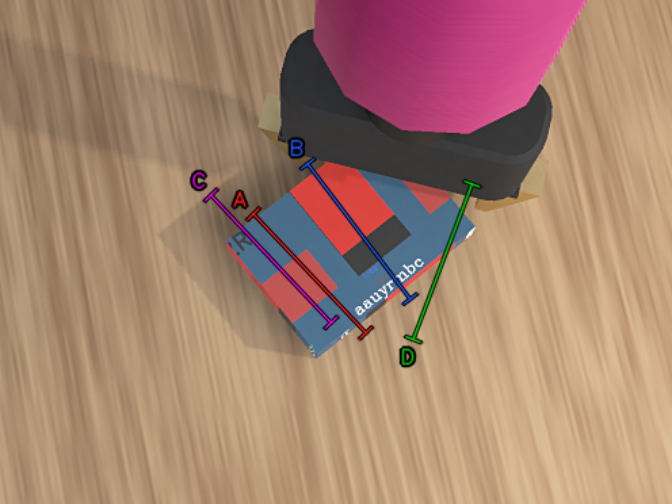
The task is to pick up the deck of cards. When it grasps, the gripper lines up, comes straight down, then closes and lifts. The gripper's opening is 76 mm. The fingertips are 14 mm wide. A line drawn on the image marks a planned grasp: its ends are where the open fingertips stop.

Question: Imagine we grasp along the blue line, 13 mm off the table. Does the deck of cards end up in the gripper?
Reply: Yes
